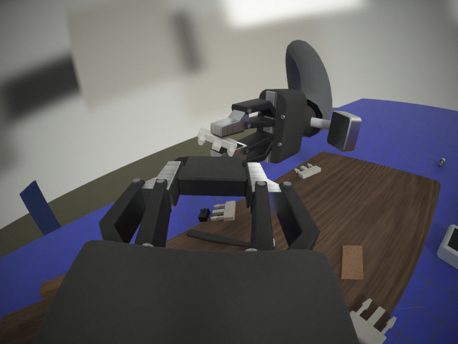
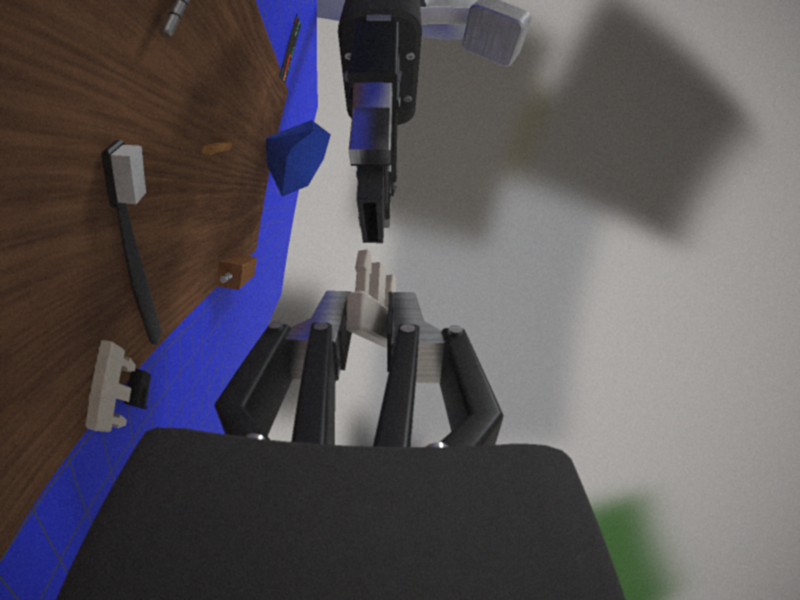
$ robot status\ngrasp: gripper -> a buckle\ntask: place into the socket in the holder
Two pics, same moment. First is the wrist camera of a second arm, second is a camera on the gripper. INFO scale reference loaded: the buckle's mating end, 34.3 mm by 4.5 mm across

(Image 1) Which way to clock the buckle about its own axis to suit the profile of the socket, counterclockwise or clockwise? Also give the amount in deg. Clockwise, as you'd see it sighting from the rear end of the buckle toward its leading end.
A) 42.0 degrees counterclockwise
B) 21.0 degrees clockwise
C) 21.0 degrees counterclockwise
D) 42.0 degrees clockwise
B

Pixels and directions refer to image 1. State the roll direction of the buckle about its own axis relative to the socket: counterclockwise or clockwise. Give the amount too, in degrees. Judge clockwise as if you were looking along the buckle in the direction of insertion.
Counterclockwise, 21.0 degrees

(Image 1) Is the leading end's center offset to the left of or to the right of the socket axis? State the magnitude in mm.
Left, 0.6 mm

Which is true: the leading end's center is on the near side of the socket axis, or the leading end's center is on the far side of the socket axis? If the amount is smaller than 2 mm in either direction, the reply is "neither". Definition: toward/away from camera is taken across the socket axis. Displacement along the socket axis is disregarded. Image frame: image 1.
Near side

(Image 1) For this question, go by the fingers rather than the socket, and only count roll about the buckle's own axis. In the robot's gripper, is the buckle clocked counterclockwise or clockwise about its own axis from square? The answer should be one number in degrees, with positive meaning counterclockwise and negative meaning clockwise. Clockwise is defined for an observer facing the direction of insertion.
+21.0
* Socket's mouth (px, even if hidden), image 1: [215, 162]
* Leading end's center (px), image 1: [216, 148]
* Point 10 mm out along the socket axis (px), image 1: [215, 156]
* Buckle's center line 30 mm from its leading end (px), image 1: [217, 137]
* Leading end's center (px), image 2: [378, 264]
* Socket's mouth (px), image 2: [371, 223]
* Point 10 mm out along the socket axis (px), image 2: [370, 244]
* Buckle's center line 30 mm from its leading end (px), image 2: [374, 335]
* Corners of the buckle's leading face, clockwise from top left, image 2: [357, 250], [368, 249], [395, 277], [386, 277]
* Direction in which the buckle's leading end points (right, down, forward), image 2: [0.03, -0.96, 0.29]
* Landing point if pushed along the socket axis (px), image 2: [379, 223]
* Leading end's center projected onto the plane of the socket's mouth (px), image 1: [214, 157]

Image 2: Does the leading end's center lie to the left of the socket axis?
No

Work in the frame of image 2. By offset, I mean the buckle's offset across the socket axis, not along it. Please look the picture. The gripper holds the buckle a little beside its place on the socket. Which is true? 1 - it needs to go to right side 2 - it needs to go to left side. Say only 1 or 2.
2
